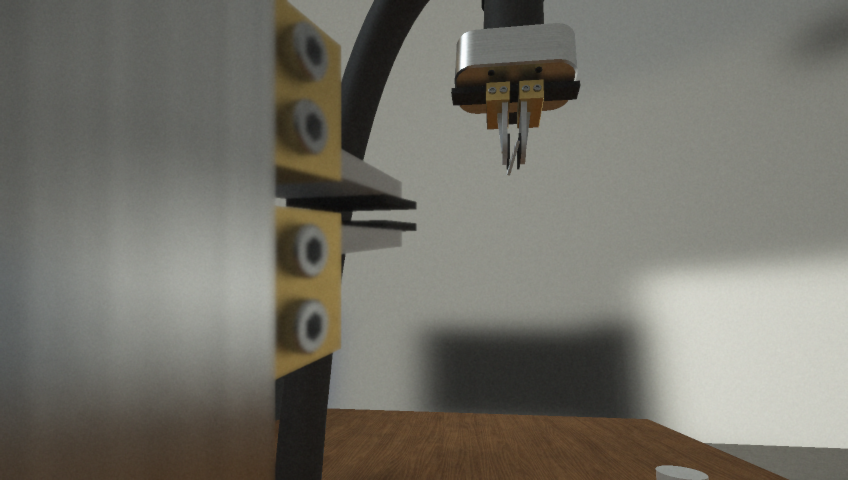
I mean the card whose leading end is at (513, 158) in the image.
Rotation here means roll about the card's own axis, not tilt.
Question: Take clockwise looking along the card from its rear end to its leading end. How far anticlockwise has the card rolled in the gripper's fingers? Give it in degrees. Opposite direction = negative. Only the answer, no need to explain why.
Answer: 15

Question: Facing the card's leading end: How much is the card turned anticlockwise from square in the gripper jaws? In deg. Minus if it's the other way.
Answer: -15
